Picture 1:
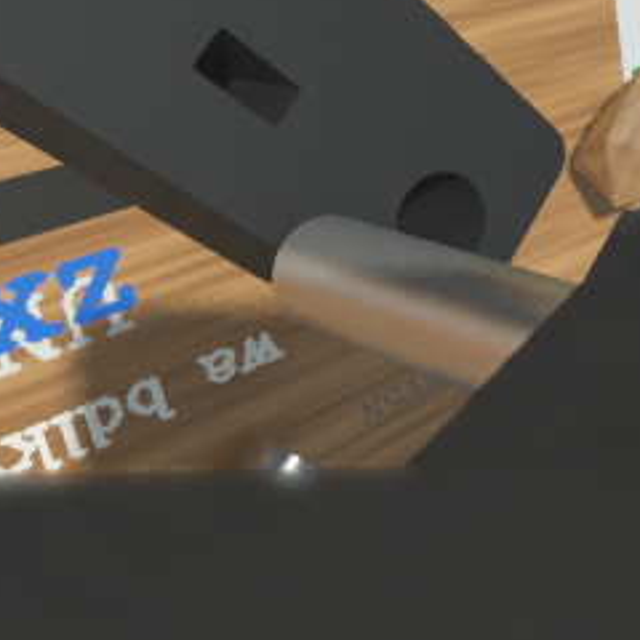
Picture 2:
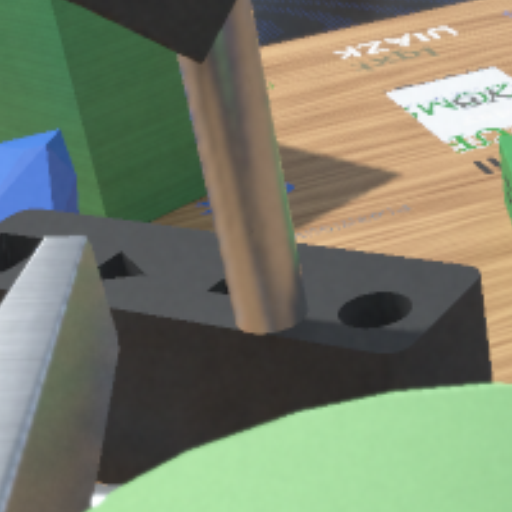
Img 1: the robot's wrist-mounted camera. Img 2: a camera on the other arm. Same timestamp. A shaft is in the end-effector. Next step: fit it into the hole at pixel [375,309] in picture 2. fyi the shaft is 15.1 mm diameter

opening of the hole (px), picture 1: (441, 224)
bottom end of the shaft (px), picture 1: (327, 271)
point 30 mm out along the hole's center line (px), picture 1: (580, 261)
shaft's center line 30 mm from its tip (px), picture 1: (470, 321)
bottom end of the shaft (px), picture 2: (271, 315)
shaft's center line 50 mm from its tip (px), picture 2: (225, 83)
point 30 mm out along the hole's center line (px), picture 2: (354, 178)
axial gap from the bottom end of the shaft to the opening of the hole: 4.6 mm
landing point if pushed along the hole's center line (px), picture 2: (275, 334)
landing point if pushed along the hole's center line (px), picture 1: (308, 265)
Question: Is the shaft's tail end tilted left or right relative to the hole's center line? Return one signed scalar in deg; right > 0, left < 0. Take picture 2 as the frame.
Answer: 0
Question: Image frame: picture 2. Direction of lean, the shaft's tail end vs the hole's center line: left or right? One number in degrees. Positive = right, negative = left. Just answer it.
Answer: 0
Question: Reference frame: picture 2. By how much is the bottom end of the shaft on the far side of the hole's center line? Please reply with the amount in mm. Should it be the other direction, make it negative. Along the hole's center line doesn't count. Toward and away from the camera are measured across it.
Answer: -3.1
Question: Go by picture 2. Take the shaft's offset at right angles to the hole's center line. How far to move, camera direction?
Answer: 3.1 mm away from the camera.
